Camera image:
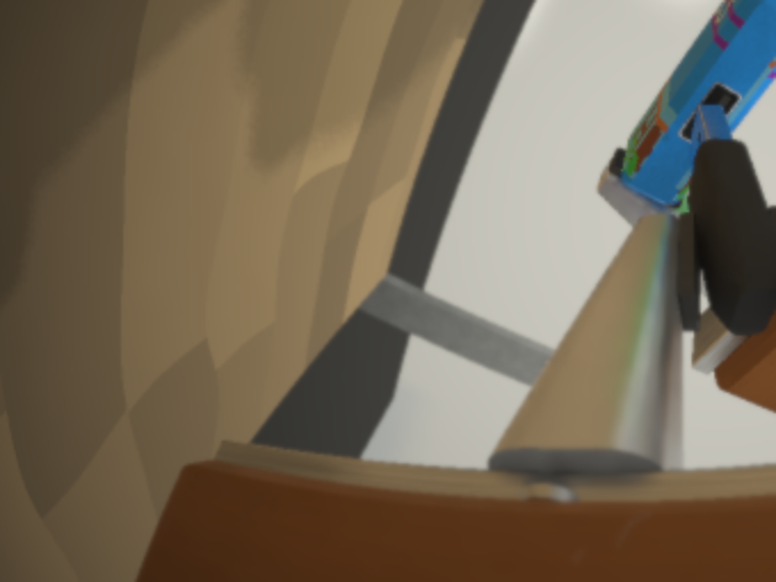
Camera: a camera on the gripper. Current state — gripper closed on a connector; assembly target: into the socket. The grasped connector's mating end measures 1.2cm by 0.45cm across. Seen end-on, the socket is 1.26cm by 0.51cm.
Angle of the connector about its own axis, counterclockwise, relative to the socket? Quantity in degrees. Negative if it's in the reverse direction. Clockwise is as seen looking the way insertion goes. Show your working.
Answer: Across its tip, its midline runs from [692, 131] to [716, 132]
Matched to the socket, that would run from [694, 127] to [714, 136]
So it's rolled about 24° counterclockwise
Answer: 24
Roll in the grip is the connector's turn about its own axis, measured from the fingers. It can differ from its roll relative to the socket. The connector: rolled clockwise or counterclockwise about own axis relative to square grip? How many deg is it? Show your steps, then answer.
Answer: Across its tip, its midline runs from [692, 131] to [716, 132]
Square in the fingers, that would run from [692, 134] to [716, 130]
So it's rolled about 15° clockwise
Answer: 15 degrees clockwise
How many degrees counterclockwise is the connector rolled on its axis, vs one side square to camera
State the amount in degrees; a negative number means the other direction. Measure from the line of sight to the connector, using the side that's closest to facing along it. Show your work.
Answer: Across its tip, its midline runs from [692, 131] to [716, 132]
Square to the camera, that would run from [692, 135] to [716, 128]
So it's rolled about 22° clockwise
Answer: -22
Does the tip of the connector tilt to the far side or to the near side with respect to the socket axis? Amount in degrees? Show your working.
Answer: If it were straight, the connector would be seen about 29° from end-on
It's seen about 36° from end-on
Its tail end leans 36 - 29 = 7° to the far side, so its tip points to the near side
Answer: 7 degrees to the near side
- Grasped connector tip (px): [704, 132]
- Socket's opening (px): [709, 115]
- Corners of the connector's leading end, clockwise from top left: [697, 103], [722, 104], [710, 158], [687, 158]
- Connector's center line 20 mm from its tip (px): [724, 206]
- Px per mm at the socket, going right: 5.5
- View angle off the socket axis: 28 degrees
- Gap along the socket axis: 3.4 mm
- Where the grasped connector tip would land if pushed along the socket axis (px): [704, 123]
